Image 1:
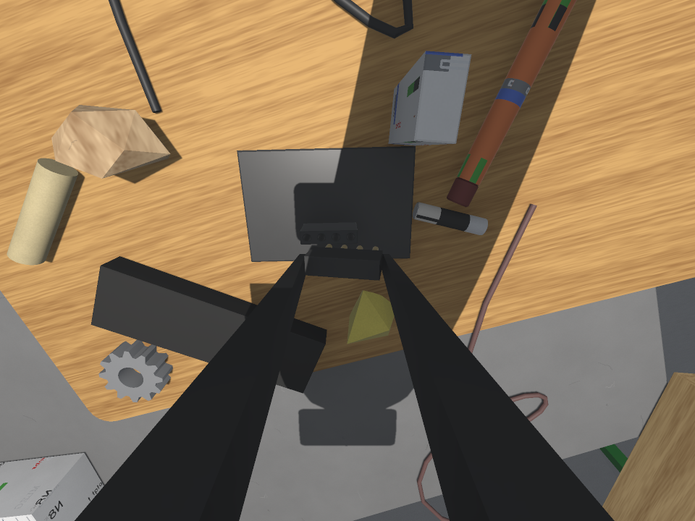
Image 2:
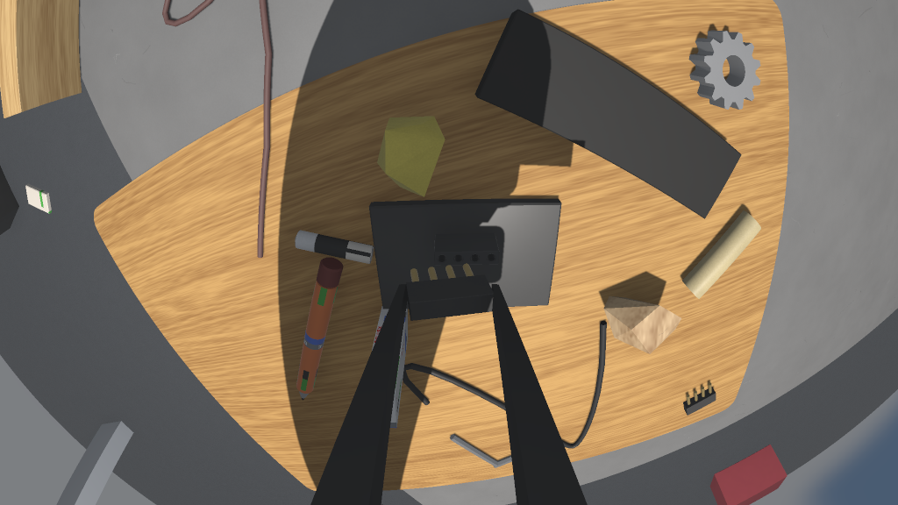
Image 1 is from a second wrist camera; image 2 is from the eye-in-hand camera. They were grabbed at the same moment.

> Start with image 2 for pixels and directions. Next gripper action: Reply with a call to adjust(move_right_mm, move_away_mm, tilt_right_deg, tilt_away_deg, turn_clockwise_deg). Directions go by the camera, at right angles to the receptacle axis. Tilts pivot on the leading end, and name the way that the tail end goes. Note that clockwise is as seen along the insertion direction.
adjust(12.6, 2.4, -10, 0, -1)
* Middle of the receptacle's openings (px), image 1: [328, 237]
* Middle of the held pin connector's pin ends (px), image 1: [352, 248]
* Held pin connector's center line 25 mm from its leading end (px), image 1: [343, 264]
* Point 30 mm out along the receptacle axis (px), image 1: [325, 254]
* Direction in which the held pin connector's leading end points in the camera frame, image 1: [0.18, -0.35, 0.92]
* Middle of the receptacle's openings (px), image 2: [466, 258]
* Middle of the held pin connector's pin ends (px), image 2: [440, 268]
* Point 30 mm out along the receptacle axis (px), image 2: [469, 294]
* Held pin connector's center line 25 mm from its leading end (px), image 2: [450, 301]
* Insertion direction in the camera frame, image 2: [0.00, -0.49, 0.87]
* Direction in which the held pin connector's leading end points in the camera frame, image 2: [-0.18, -0.47, 0.86]
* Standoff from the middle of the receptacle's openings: 12.9 mm
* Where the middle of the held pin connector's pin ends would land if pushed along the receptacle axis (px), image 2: [440, 254]
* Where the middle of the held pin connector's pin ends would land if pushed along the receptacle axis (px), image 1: [351, 241]
